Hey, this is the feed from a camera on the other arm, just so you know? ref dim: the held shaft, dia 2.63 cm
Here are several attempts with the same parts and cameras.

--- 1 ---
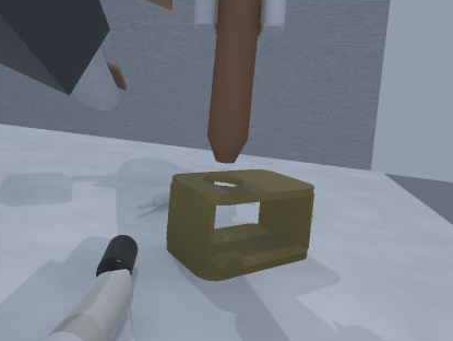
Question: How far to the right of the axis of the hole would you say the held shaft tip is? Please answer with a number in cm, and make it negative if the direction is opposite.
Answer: +0.02
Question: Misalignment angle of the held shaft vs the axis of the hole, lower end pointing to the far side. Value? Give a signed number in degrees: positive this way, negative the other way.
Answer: -2

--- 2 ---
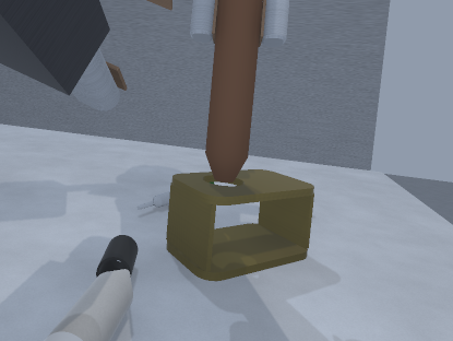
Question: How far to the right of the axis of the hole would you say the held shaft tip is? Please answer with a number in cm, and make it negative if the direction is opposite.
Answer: +0.06
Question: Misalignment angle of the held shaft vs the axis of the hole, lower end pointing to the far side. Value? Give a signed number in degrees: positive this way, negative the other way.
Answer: 0

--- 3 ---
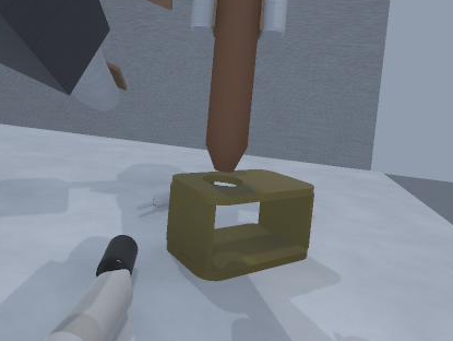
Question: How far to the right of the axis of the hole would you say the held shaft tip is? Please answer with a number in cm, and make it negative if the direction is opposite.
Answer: 0.00
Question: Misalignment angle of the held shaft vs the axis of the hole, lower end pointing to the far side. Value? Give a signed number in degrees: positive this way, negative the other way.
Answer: 0

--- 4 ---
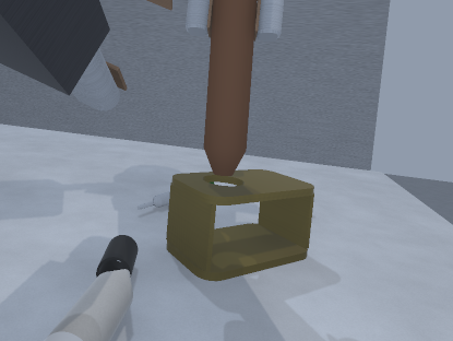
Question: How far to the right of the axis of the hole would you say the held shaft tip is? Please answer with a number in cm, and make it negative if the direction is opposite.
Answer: -0.04
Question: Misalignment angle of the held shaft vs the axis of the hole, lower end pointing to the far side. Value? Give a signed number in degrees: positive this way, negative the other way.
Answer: -2

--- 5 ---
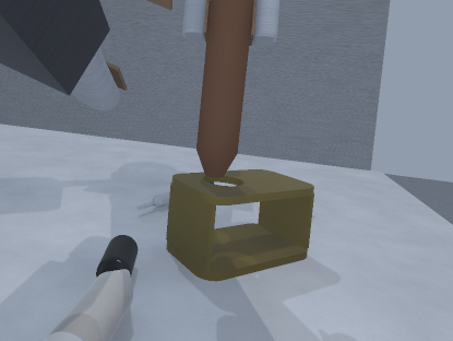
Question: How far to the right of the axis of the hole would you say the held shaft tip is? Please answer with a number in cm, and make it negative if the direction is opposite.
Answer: -0.58
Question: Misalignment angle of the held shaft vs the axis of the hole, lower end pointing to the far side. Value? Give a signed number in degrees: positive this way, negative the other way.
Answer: +2

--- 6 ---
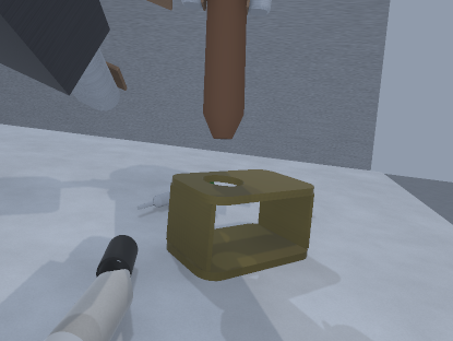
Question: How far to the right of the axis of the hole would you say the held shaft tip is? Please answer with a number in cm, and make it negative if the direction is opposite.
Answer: -0.27
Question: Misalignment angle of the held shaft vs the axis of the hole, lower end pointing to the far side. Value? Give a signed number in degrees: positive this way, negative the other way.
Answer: -10

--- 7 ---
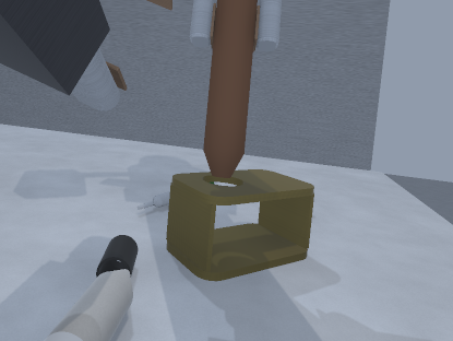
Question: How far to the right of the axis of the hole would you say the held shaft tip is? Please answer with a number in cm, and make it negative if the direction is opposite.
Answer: -0.13
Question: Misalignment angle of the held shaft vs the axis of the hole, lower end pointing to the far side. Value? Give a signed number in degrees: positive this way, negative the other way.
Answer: -6

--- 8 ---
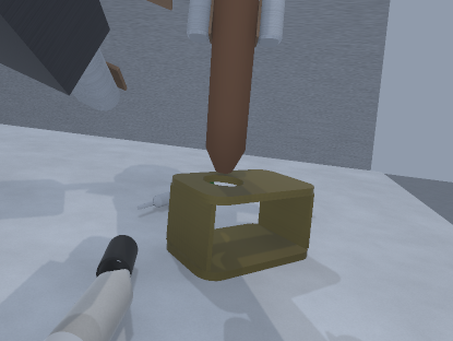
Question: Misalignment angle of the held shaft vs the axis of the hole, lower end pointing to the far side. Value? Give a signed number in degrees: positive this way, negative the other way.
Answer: +12
